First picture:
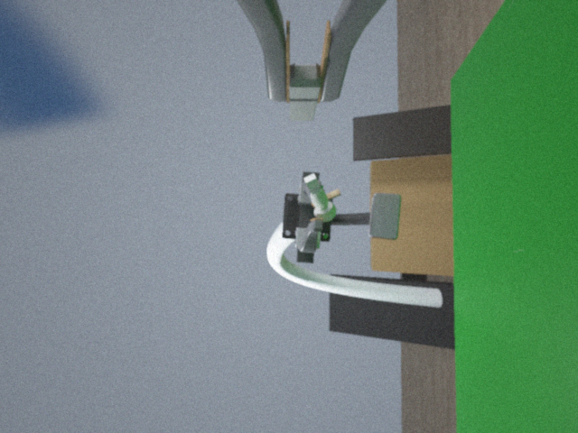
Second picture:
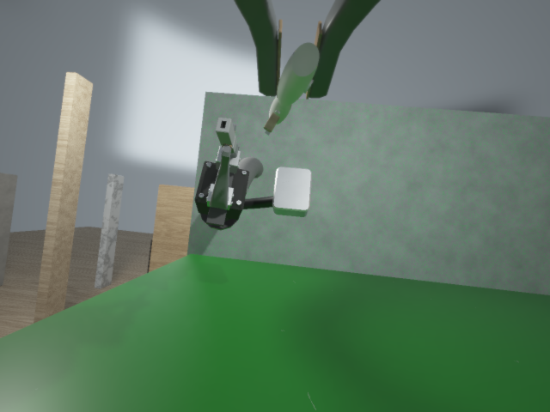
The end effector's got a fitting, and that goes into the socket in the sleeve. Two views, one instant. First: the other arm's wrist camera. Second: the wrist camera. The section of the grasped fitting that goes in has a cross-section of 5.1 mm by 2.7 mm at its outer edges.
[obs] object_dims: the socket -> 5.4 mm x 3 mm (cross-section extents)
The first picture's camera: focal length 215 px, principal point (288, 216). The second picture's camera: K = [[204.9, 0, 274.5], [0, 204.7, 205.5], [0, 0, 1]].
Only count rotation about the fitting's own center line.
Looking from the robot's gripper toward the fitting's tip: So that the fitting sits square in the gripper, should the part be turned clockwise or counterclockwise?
counterclockwise

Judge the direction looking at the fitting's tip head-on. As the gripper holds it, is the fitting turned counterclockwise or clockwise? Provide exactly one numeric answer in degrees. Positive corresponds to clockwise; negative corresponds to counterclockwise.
-28

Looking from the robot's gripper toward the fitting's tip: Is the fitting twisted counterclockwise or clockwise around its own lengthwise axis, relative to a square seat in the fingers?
clockwise

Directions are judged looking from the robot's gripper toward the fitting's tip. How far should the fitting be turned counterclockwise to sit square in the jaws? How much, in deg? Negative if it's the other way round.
28

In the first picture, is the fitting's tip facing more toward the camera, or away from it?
toward

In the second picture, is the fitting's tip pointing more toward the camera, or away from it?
away
